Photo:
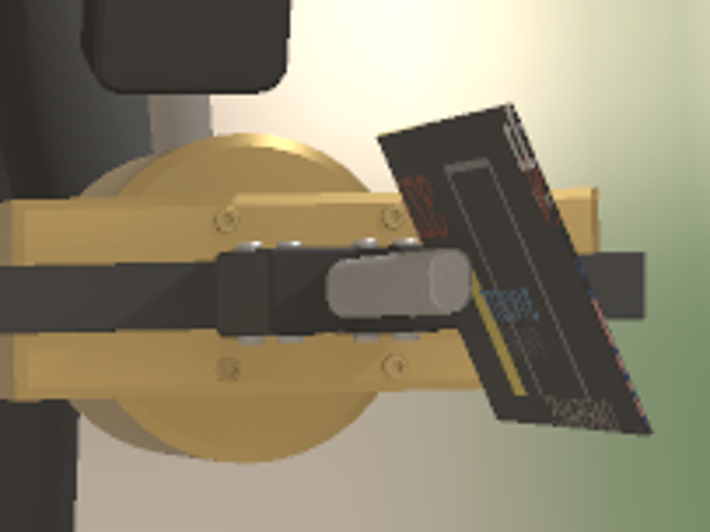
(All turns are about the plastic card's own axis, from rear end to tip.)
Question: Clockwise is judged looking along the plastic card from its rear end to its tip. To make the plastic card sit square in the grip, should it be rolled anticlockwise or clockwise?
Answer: anticlockwise
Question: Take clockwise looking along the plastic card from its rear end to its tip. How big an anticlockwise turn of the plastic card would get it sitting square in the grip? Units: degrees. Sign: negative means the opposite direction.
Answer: 23
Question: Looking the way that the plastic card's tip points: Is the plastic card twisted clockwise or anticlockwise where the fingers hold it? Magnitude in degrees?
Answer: clockwise, 23°
